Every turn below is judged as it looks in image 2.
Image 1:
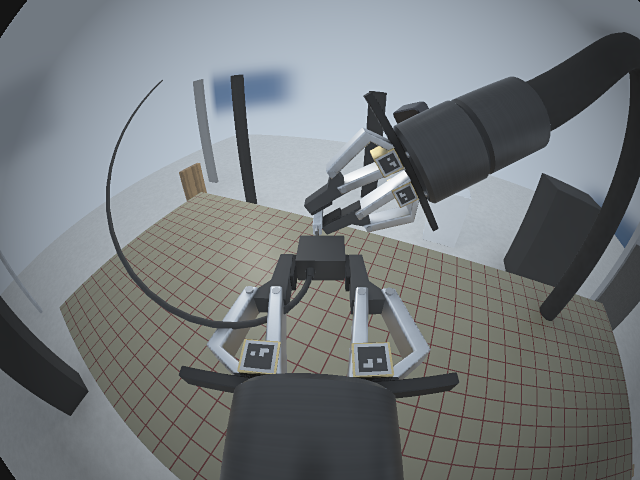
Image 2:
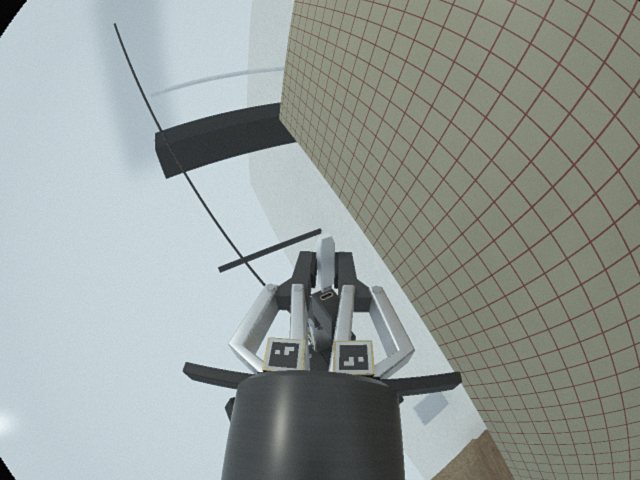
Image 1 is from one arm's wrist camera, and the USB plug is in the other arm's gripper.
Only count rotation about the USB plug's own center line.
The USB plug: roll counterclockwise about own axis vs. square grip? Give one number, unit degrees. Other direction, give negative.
31
